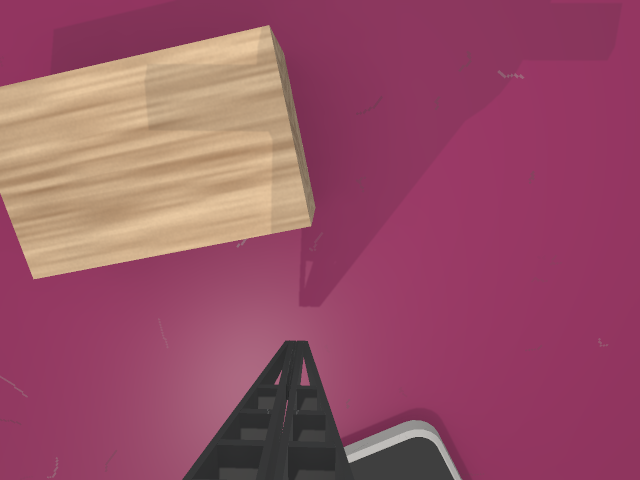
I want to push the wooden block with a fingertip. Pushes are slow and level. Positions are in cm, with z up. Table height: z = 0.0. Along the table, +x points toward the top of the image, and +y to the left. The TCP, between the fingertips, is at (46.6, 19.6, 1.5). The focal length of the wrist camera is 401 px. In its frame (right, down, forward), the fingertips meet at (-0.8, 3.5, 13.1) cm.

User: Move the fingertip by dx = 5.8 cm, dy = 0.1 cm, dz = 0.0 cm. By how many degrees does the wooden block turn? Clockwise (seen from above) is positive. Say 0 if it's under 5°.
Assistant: -19

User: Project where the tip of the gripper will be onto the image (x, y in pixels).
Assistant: (289, 168)

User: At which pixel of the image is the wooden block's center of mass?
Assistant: (165, 159)

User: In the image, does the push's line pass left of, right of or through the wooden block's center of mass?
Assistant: Right of it

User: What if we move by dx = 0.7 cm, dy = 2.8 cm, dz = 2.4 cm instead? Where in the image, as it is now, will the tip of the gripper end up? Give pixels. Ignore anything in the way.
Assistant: (183, 366)
